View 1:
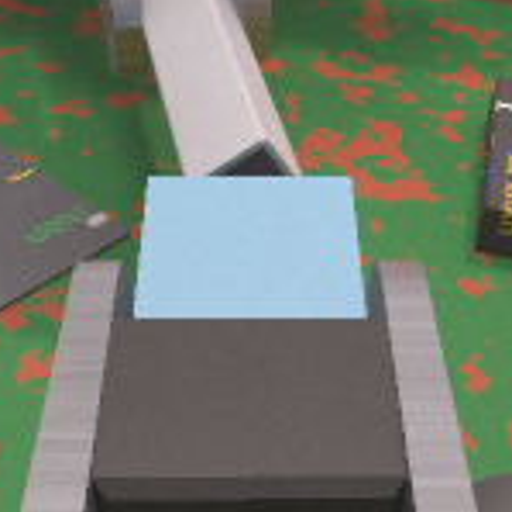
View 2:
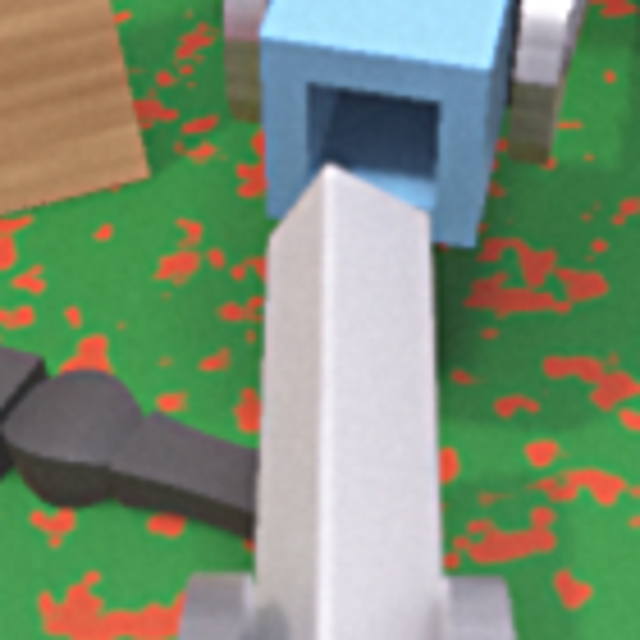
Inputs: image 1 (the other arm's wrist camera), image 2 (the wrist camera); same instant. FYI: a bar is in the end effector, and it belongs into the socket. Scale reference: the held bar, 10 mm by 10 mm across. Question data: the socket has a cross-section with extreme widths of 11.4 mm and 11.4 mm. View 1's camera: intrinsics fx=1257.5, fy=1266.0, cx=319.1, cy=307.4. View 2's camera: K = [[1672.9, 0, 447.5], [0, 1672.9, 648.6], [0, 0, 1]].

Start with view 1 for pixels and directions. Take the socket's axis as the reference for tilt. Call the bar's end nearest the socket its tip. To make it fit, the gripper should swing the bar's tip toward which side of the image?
Left
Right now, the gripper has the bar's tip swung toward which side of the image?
Right
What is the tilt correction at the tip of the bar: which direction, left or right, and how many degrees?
Left, 11°
